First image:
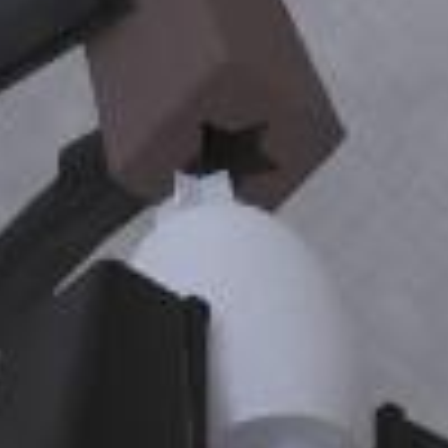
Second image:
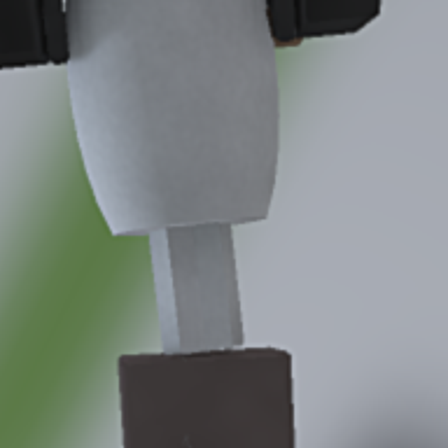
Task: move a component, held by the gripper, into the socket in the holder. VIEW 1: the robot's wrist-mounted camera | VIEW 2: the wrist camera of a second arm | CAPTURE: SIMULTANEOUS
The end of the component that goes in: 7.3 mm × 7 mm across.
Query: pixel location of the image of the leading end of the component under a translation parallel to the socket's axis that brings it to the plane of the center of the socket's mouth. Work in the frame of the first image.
(196, 195)
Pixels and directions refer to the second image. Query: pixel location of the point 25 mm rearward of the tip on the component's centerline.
(170, 57)
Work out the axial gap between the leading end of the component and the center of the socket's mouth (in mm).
0.4 mm
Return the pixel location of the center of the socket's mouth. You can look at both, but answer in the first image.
(230, 158)
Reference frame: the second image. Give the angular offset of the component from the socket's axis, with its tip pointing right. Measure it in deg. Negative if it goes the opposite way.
3
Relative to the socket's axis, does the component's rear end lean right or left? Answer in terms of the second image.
left
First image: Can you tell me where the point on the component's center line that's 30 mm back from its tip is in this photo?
(254, 428)
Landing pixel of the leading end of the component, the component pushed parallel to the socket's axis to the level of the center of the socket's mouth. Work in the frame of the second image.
(205, 354)
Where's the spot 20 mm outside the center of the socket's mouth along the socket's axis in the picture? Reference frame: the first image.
(281, 306)
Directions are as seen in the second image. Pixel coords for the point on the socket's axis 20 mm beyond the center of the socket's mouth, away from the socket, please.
(187, 127)
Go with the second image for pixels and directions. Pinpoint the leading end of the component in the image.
(204, 350)
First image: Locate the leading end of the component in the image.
(197, 198)
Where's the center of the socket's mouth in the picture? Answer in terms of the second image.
(200, 353)
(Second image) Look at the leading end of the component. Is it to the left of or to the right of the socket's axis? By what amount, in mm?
right, 0.4 mm
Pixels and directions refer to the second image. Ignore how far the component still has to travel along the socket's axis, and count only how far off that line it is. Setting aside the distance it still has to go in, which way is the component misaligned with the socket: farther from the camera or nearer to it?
Nearer
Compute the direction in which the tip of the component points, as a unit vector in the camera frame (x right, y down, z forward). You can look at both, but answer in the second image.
[0.11, 0.98, 0.17]
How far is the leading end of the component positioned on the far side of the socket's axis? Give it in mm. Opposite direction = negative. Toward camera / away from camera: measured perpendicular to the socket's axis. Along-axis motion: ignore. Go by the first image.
2.9
